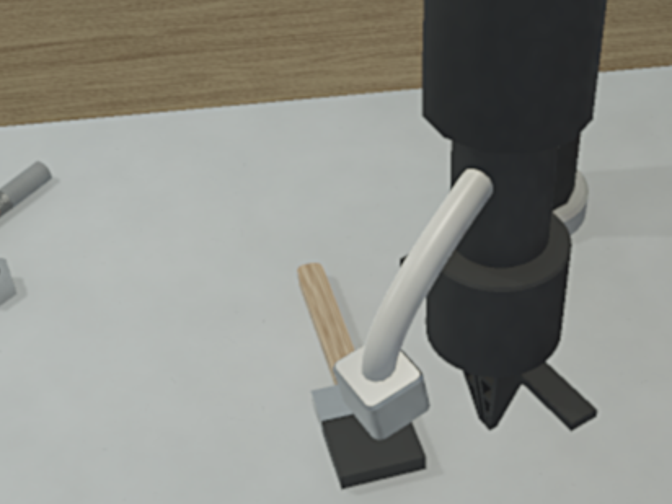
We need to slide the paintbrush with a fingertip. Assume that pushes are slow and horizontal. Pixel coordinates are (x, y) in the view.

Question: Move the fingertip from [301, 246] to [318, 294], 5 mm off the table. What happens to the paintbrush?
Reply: It slides along with almost no turn.
